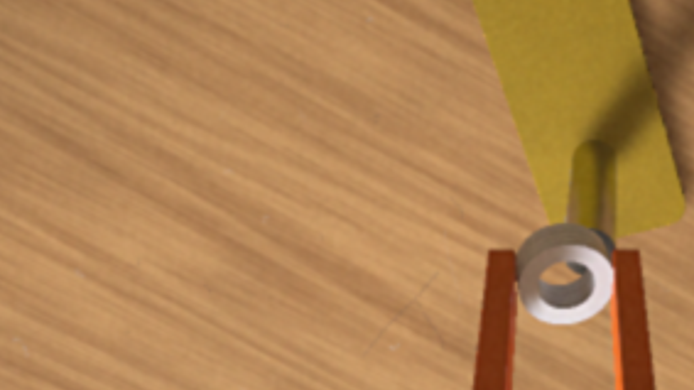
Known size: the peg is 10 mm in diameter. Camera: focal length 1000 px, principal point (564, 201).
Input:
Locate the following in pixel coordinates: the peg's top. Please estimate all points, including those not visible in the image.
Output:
(589, 252)
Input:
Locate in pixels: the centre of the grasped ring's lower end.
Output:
(561, 261)
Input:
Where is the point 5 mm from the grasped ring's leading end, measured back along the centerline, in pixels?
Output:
(564, 277)
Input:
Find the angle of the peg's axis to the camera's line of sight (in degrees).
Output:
27.9°
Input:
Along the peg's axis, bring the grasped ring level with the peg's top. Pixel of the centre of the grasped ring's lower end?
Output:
(561, 254)
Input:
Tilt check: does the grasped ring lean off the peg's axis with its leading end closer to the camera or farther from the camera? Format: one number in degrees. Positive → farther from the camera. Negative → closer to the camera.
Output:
-5.8
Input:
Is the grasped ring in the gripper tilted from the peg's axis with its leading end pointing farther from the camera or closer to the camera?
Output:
closer
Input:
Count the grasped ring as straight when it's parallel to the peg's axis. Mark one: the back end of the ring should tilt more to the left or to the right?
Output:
left
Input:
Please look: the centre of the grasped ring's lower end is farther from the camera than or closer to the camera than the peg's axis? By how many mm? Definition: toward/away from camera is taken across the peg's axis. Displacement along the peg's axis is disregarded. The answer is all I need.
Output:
farther, 0.8 mm
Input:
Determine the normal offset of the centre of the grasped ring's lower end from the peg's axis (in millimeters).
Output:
5.1 mm
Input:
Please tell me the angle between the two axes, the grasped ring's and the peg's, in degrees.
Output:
12.0°
